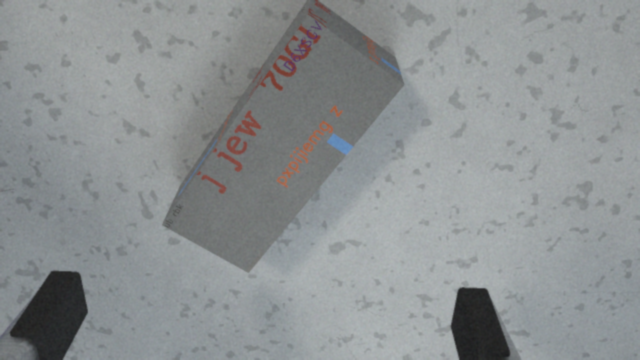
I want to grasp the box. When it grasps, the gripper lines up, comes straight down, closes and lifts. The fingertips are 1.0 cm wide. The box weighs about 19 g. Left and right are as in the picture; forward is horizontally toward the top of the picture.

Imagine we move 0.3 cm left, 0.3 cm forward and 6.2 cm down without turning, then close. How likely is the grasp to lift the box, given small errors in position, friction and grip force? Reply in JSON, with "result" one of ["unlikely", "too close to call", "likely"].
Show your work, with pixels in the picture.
Open fingertips: [143, 159] and [409, 171]
Their height above the table: 1.7 cm
Way in: clear.
The fingers overlap it by 0.9 cm from their tips.
Width at the pads: 4.5 cm
Once gripped, the pads press on it about 20° from head-on.
Weight: about 19 g
Center of mass: [278, 141], 0.8 cm horizontally from the middle of where it's gripped
The pads can hold that.
Answer: {"result": "likely"}

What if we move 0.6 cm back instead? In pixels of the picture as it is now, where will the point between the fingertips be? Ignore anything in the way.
[269, 318]

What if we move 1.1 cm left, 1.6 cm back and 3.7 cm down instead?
[247, 258]
